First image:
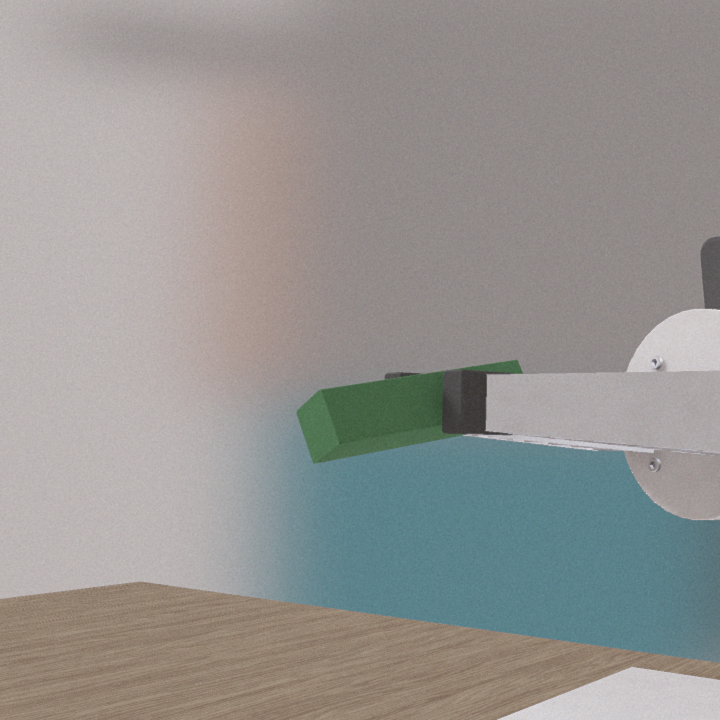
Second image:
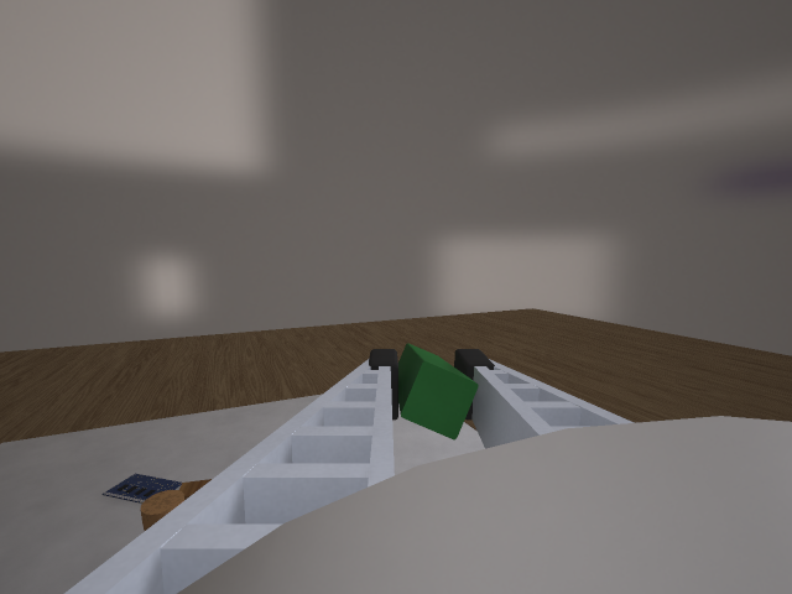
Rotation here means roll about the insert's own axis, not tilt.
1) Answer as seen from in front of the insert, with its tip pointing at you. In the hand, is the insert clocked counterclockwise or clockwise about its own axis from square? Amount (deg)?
counterclockwise, 23.1°
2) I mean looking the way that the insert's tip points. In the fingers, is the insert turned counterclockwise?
no
